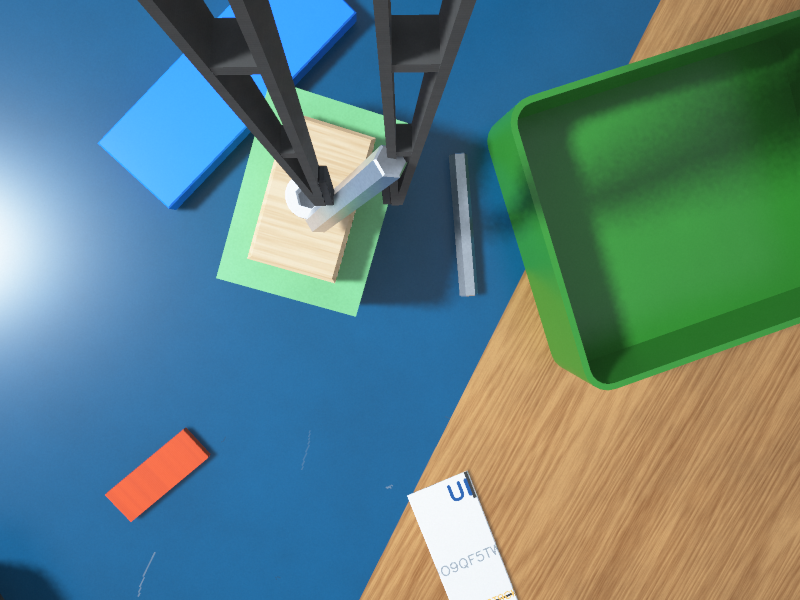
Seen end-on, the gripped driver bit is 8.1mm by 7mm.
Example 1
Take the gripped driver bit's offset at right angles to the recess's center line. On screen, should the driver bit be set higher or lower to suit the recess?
higher

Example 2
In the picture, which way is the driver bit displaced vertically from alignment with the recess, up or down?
Down

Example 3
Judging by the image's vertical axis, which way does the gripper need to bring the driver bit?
Up

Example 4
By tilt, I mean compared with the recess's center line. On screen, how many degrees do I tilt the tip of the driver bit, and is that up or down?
10°, up

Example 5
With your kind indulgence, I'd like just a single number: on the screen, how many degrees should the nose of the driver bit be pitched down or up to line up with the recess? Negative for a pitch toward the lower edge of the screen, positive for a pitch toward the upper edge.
+10°

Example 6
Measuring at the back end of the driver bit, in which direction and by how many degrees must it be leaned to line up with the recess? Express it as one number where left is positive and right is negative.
+19°

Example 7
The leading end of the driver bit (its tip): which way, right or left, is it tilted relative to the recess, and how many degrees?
Left, 19°

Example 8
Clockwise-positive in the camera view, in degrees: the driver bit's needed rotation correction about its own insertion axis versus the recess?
17°

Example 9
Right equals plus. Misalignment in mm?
3.3 mm
